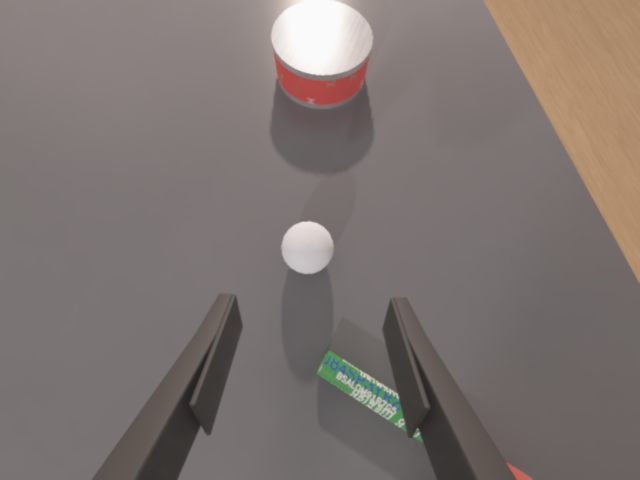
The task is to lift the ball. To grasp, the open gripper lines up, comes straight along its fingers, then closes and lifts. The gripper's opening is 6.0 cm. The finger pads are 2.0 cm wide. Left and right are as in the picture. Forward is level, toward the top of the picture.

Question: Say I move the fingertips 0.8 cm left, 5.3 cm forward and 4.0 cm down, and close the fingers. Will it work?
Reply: No

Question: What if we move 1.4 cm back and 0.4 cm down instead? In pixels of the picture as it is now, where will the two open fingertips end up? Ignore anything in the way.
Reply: (239, 345) and (385, 348)

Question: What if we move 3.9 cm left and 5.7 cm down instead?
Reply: (202, 311) and (298, 313)
